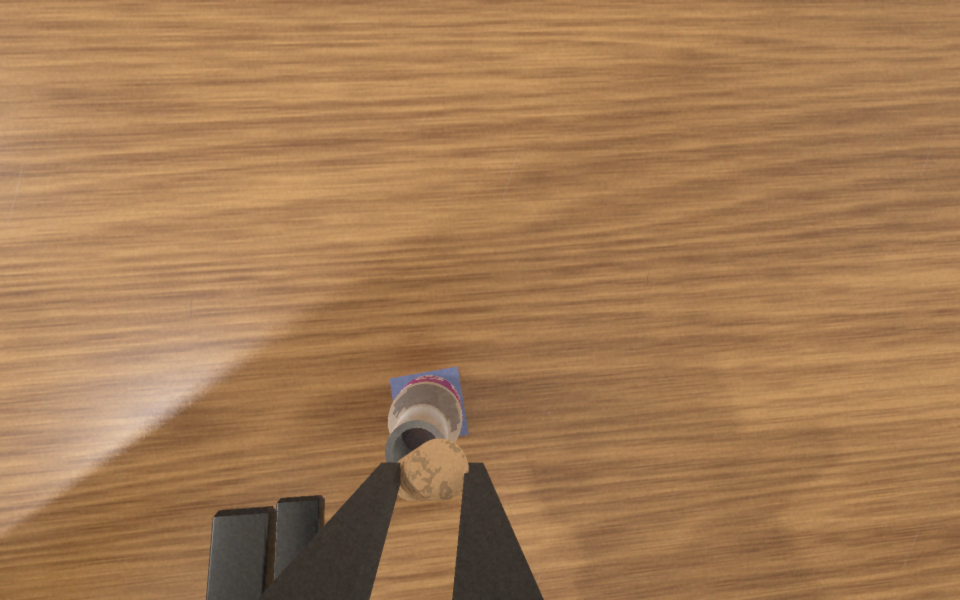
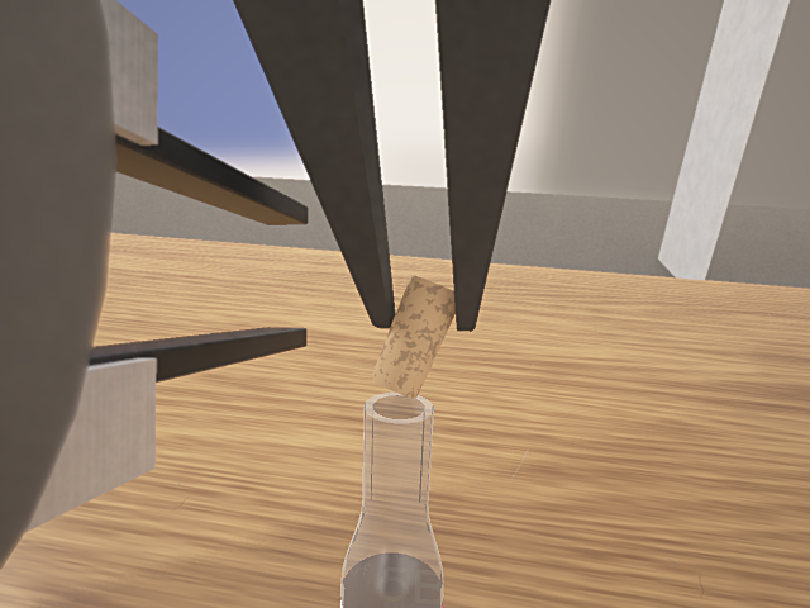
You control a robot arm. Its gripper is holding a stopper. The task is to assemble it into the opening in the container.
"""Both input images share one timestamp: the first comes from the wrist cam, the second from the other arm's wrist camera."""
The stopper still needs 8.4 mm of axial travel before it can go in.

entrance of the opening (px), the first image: (416, 451)
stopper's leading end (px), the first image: (413, 477)
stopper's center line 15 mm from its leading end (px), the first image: (425, 473)
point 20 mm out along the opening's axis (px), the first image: (411, 467)
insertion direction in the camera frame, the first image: [-0.07, 0.06, 1.00]
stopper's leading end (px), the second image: (394, 387)
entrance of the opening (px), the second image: (399, 406)
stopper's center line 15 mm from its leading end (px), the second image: (415, 335)
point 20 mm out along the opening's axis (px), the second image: (401, 339)
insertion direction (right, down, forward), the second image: [-0.04, 0.97, 0.25]
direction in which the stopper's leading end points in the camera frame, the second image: [-0.39, 0.92, -0.01]
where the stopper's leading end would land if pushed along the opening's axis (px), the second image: (393, 416)
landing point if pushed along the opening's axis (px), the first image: (415, 469)
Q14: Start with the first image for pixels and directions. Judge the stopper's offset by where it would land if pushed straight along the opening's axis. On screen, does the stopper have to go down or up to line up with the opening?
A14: Up
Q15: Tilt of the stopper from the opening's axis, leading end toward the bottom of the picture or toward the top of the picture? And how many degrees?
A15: 18 deg down
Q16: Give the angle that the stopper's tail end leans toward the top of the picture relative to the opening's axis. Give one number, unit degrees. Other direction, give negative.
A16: 18
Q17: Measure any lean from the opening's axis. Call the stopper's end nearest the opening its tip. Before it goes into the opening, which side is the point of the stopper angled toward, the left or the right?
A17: It's angled toward the left.
